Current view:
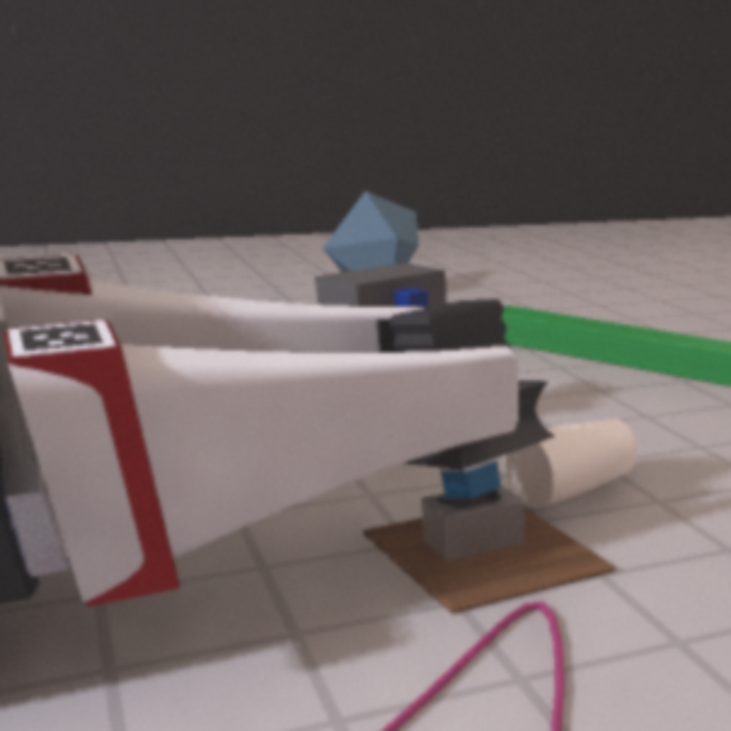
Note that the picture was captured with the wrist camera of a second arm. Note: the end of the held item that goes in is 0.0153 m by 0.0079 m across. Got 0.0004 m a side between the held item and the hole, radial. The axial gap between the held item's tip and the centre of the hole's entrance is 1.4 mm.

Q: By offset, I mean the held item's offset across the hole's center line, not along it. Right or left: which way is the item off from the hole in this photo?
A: It's off to the right.

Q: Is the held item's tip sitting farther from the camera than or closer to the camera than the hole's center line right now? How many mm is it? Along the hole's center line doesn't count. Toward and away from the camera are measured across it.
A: farther, 1 mm

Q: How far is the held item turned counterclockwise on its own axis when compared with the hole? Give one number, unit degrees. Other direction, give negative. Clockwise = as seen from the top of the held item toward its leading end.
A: +17

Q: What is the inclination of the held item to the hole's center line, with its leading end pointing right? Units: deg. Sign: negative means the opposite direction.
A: +7

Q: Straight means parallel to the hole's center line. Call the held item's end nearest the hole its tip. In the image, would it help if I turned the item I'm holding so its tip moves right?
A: No

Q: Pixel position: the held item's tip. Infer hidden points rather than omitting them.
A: (476, 491)

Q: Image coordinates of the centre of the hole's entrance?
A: (472, 498)

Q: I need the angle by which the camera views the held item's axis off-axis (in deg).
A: 76°

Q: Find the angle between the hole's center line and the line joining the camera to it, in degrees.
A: 69°

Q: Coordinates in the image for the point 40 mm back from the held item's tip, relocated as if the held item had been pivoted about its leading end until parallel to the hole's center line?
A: (469, 322)

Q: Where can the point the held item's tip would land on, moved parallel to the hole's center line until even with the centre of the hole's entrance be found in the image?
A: (477, 496)
